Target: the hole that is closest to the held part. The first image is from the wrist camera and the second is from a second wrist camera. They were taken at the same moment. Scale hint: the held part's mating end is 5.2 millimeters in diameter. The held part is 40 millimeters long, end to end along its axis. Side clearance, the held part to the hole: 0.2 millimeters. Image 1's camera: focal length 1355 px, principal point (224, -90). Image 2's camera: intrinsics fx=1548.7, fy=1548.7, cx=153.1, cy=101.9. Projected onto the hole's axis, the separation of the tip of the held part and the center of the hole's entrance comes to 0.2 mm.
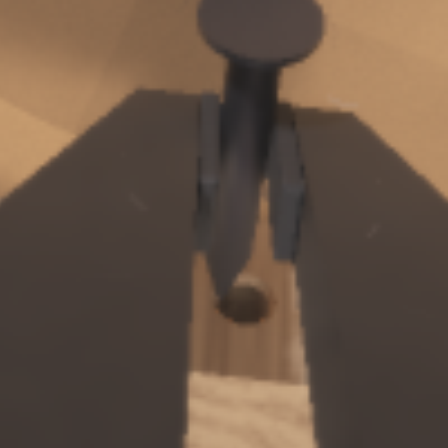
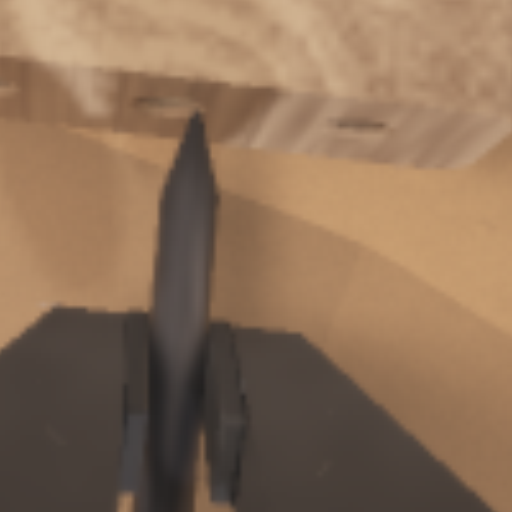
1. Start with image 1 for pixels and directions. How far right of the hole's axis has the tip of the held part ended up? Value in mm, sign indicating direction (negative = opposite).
-2.5
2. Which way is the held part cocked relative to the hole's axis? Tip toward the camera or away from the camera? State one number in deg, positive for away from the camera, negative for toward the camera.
5
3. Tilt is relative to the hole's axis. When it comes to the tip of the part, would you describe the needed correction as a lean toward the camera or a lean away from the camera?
Toward
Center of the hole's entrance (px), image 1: (244, 299)
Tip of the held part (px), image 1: (220, 296)
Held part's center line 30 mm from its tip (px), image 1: (250, 93)
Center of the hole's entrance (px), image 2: (168, 107)
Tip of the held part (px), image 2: (197, 112)
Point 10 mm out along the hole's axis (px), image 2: (157, 217)
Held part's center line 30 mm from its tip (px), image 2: (167, 453)
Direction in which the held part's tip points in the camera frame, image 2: [0.09, -0.94, 0.34]
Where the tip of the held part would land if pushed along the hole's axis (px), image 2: (197, 110)
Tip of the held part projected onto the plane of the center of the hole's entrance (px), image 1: (220, 297)
